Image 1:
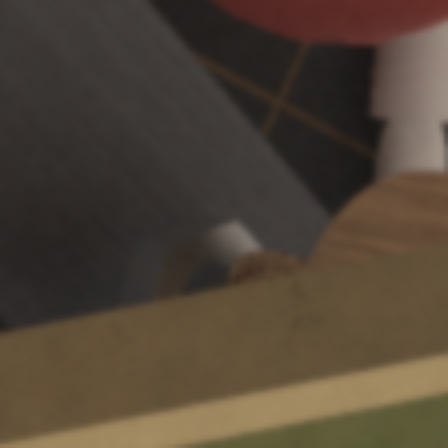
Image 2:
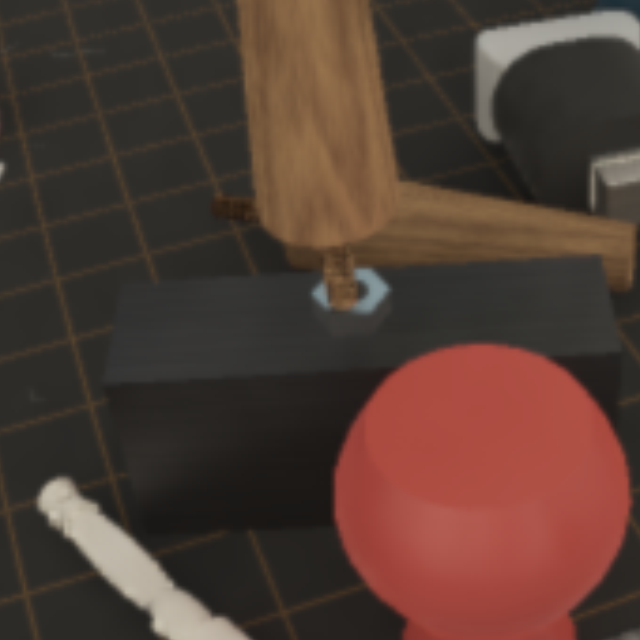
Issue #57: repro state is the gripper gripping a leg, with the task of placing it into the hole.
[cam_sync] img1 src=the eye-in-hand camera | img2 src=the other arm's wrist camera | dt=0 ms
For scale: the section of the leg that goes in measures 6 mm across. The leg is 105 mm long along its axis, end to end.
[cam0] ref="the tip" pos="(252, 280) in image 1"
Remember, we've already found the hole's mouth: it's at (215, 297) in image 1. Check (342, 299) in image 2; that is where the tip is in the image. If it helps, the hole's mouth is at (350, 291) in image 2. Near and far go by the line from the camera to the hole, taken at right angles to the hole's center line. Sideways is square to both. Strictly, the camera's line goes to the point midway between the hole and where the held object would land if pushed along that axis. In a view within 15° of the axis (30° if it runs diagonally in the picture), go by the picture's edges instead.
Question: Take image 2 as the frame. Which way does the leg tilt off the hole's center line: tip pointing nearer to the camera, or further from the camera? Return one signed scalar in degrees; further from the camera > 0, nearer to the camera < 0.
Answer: 1
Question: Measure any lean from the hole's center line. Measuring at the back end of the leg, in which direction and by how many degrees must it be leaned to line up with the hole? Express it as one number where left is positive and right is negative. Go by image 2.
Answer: -2°
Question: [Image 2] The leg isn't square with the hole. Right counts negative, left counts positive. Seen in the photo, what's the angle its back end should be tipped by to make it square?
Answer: -2°
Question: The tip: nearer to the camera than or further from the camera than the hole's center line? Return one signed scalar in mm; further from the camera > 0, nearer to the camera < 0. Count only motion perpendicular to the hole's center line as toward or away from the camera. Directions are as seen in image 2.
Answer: -3
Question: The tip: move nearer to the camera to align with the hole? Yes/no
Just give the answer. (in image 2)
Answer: no
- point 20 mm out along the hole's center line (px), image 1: (342, 330)
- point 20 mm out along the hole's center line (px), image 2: (341, 205)
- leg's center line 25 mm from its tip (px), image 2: (327, 192)
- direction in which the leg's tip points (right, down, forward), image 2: [-0.02, 0.76, 0.65]
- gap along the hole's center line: 1 mm
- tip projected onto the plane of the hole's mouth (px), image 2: (343, 303)
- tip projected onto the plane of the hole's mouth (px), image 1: (247, 279)
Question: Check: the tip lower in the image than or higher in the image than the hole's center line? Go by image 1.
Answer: higher
